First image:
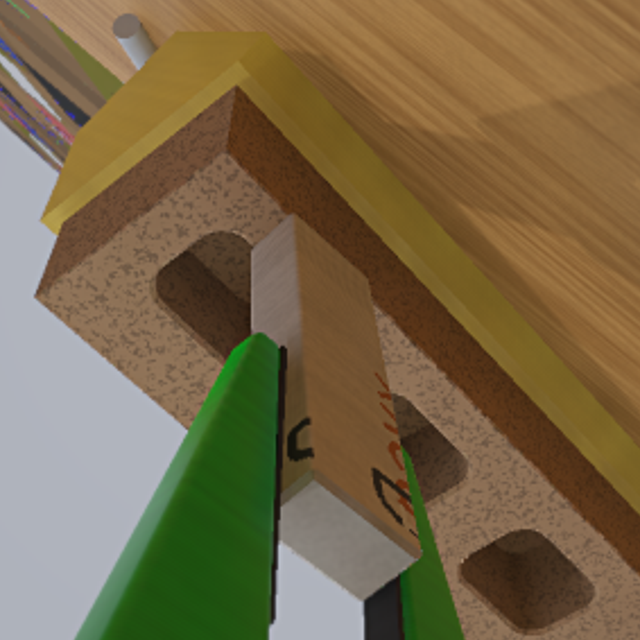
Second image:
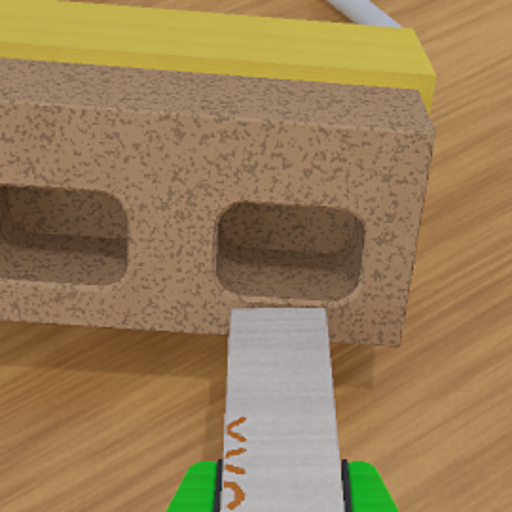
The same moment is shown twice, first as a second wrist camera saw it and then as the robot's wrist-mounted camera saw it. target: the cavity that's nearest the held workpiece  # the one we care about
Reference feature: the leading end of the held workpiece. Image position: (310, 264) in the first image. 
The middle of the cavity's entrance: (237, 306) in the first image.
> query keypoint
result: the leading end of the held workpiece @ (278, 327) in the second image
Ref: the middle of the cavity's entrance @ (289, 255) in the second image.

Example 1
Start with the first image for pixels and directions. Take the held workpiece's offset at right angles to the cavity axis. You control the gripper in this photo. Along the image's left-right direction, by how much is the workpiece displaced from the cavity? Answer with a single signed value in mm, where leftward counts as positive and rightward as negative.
-9 mm
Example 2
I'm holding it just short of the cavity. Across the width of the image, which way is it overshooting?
To the right.
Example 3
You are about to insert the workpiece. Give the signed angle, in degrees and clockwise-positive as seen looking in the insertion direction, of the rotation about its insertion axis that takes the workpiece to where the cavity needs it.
+4°
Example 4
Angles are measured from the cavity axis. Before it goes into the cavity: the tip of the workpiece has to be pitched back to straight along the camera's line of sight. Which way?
Toward the lens
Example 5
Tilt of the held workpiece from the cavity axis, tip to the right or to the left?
left
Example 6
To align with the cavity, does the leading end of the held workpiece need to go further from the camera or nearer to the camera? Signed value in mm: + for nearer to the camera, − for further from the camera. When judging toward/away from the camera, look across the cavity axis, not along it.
-8
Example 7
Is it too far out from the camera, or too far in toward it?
Too far in toward the camera, 8 mm.
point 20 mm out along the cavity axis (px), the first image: (227, 402)
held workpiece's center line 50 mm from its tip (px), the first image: (336, 524)
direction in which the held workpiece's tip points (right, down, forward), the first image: [-0.06, -0.45, 0.89]
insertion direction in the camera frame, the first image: [0.00, -0.51, 0.86]
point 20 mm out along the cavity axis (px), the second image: (290, 325)
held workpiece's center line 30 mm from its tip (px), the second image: (281, 467)
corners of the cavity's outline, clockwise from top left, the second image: (218, 202), (368, 213), (356, 305), (214, 295)
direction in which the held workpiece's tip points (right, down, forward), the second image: [-0.02, -0.60, 0.80]
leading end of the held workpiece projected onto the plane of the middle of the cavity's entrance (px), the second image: (278, 325)
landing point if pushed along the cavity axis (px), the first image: (310, 261)
